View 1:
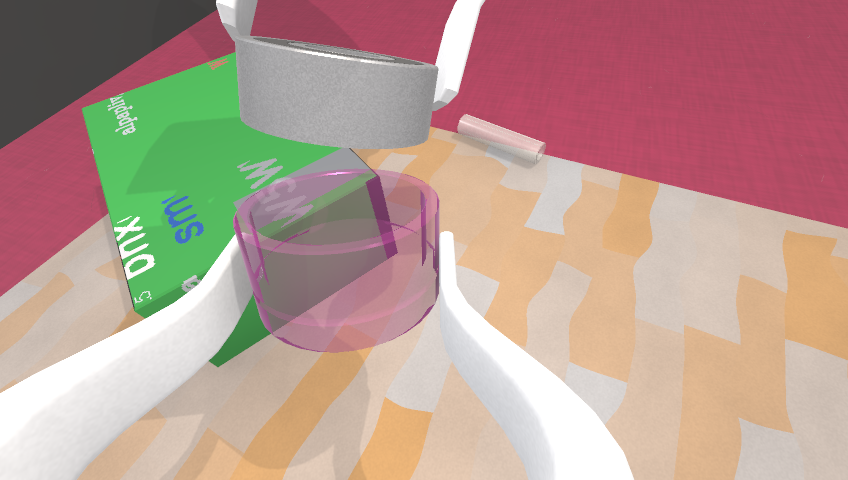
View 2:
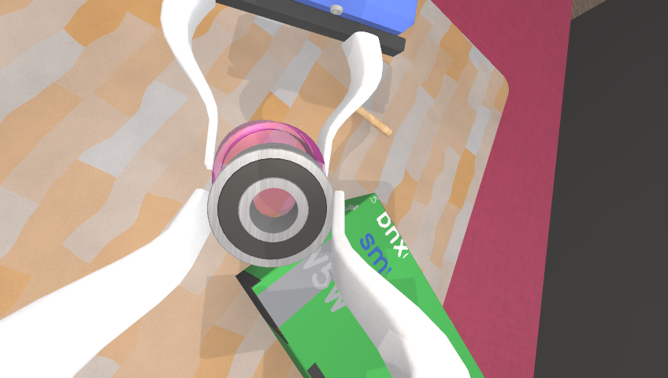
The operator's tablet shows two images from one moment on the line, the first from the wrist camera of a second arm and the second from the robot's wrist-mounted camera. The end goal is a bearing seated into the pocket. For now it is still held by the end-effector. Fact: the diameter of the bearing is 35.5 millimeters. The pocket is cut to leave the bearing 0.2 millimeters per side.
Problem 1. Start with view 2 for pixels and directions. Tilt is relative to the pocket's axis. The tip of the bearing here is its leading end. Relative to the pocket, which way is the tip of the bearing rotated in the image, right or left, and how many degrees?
Right, 10 degrees
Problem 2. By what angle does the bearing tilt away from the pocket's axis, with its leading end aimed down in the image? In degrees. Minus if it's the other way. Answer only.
-1
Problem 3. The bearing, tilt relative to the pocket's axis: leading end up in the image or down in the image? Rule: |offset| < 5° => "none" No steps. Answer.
none
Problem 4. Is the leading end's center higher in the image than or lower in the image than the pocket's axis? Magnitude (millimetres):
2.7 mm lower
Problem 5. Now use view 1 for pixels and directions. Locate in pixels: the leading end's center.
(339, 123)
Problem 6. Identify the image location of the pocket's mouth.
(340, 200)
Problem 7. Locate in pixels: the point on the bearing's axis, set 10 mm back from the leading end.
(342, 69)
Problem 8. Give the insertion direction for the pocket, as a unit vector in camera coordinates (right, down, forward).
[0.01, 0.88, 0.48]
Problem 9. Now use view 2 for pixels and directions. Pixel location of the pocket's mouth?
(272, 179)
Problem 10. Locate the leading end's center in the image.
(274, 197)
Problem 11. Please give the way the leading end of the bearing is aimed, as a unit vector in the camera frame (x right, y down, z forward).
[-0.18, -0.25, 0.95]
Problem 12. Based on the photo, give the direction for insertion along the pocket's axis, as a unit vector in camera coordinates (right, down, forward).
[-0.34, -0.22, 0.91]
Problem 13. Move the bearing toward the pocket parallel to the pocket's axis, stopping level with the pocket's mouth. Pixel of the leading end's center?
(268, 186)
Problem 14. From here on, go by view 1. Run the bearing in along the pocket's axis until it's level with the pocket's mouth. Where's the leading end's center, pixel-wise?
(348, 195)
